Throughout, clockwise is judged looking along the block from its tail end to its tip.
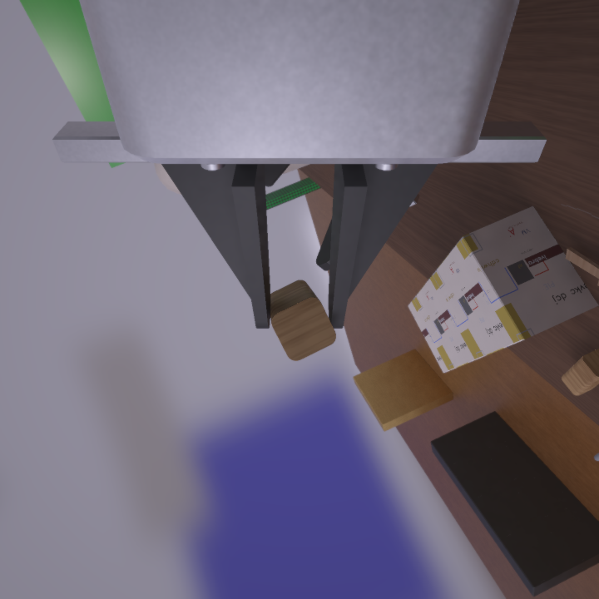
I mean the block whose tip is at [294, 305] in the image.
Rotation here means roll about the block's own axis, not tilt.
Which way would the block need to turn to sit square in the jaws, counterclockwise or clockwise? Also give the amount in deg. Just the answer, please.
Clockwise, 26°
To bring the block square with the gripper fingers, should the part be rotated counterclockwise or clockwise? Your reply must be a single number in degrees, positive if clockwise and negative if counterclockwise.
26
